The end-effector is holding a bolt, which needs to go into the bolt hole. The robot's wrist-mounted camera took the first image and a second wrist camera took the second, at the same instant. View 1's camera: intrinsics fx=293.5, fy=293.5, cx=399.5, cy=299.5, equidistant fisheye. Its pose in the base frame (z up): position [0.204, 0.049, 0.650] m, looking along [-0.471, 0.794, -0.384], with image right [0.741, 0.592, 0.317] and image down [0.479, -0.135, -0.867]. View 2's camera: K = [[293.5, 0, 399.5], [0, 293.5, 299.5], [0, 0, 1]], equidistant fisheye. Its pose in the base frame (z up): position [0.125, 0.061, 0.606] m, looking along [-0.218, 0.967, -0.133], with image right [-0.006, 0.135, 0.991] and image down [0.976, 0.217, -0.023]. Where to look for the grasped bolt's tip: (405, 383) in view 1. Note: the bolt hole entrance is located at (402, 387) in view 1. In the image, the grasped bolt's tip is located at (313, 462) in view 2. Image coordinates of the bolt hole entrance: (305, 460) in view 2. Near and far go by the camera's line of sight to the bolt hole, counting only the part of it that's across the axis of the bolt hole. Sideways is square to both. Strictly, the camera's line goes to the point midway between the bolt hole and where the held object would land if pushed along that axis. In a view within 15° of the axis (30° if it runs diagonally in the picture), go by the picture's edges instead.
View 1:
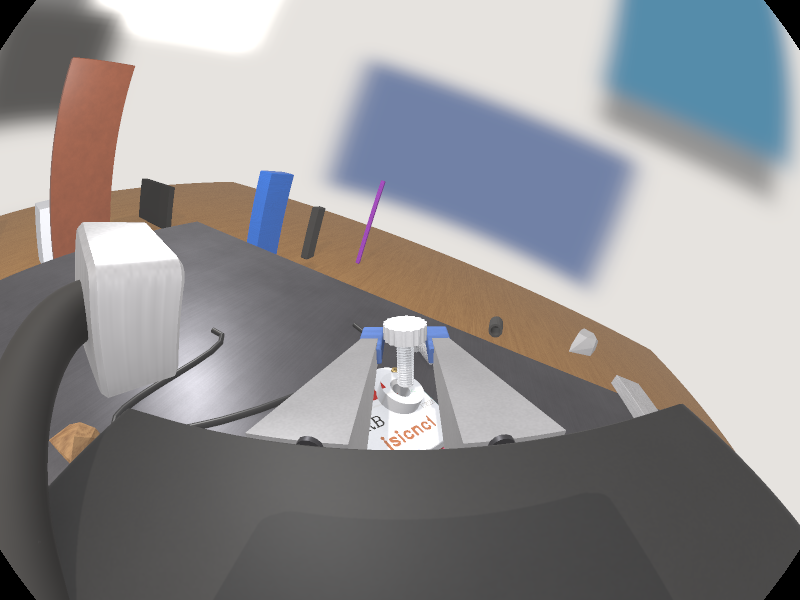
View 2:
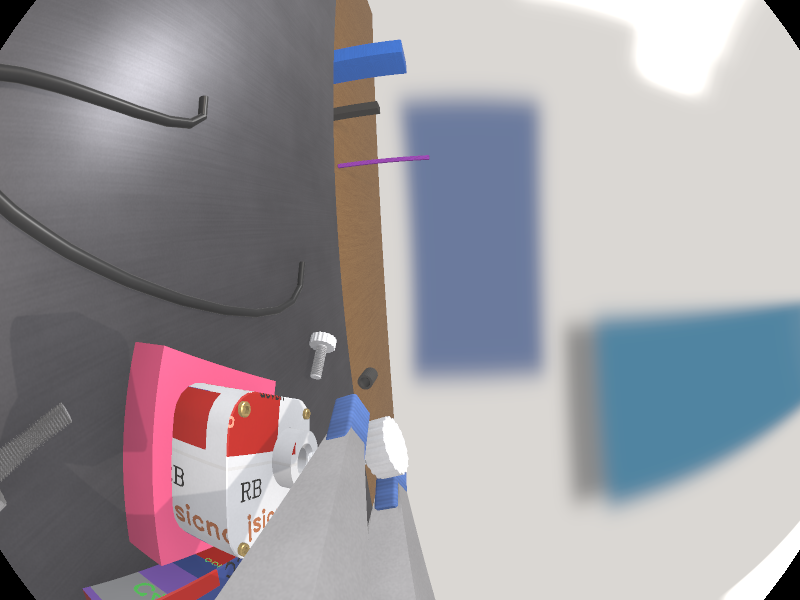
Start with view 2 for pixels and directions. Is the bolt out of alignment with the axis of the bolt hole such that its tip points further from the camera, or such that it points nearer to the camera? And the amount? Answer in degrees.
Further, 13 degrees

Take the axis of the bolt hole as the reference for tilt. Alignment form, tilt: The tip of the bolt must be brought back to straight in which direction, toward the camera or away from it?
The tip must be brought back 13° toward the camera.

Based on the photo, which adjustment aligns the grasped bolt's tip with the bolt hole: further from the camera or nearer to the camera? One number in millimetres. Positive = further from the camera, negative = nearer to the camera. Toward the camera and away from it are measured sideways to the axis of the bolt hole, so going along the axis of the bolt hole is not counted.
0

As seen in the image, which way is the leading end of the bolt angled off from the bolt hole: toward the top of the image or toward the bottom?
bottom

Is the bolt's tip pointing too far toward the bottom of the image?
Yes

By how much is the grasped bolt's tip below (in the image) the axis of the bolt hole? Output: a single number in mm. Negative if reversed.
0

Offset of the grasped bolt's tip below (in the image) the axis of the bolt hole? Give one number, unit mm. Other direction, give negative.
0
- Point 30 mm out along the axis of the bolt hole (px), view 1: (425, 337)
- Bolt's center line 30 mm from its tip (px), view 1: (405, 325)
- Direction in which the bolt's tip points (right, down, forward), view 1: [0.01, 0.96, 0.29]
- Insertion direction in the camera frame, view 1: [-0.32, 0.87, 0.38]
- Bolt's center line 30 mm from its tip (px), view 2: (393, 445)
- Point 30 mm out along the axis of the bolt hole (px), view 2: (391, 470)
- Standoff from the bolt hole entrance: 3 mm
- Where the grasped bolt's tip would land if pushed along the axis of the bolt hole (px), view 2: (306, 461)
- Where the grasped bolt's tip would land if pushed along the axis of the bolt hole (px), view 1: (403, 387)
